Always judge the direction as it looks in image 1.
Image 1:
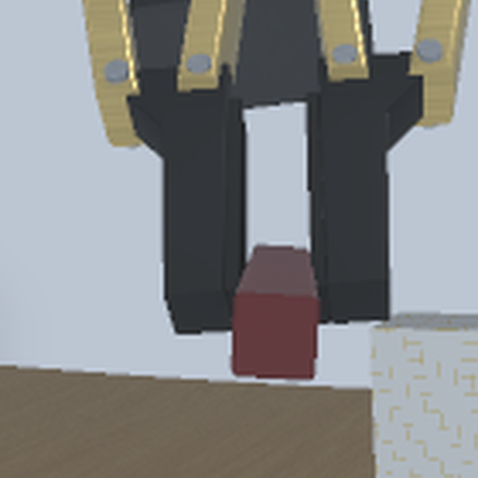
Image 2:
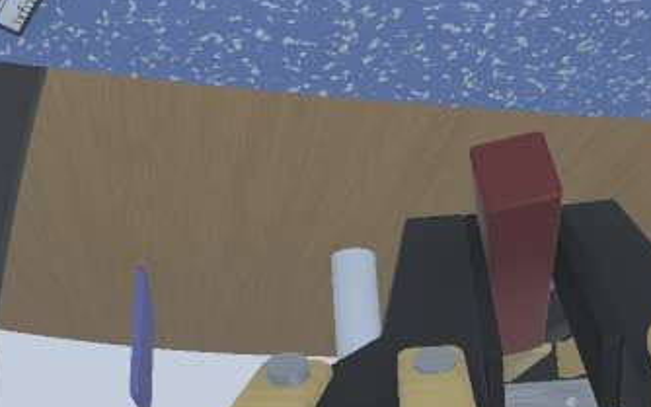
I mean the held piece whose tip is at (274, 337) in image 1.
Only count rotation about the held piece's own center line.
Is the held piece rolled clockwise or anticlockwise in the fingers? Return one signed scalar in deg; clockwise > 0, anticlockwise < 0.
8
